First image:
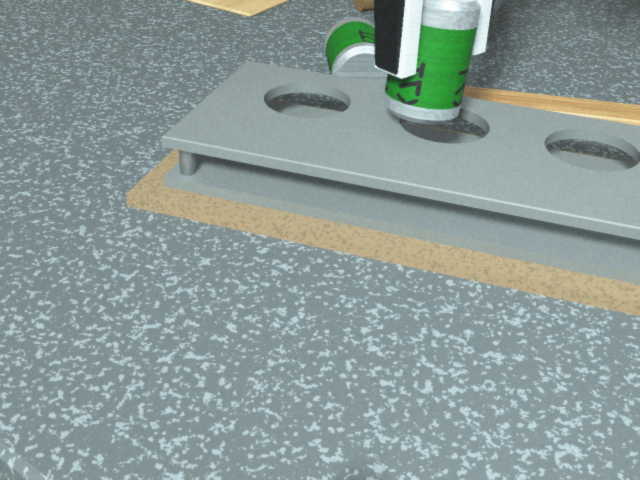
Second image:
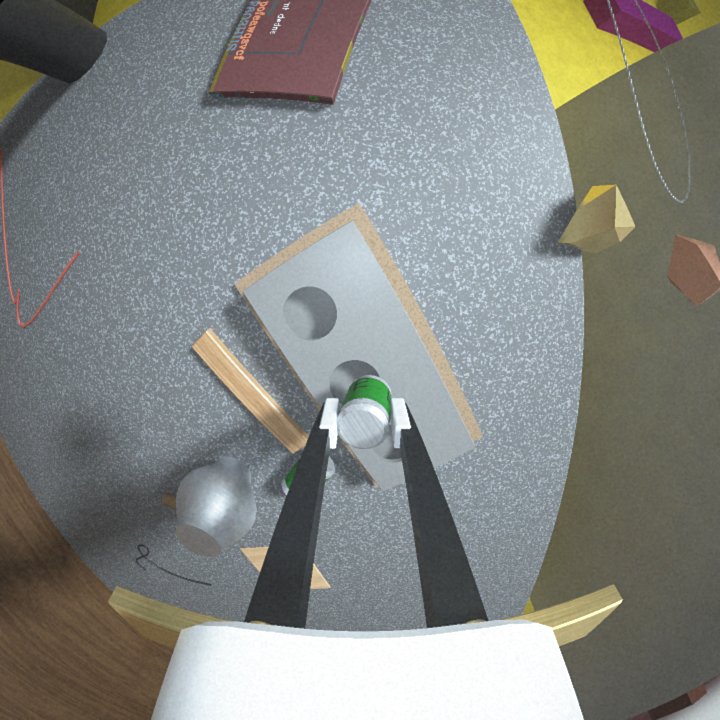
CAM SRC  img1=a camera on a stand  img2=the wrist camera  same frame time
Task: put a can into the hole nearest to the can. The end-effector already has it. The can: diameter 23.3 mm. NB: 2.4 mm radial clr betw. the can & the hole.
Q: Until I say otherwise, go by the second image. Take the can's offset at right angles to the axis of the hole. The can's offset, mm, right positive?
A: 8 mm
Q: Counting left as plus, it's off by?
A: -8 mm
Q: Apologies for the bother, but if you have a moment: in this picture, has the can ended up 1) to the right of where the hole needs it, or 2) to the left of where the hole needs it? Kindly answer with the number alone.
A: 1
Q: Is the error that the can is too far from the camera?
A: Yes
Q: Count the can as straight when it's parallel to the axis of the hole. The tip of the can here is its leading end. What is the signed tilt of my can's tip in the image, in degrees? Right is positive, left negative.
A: 6.6°
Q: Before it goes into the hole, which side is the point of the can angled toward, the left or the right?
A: It's angled toward the right.
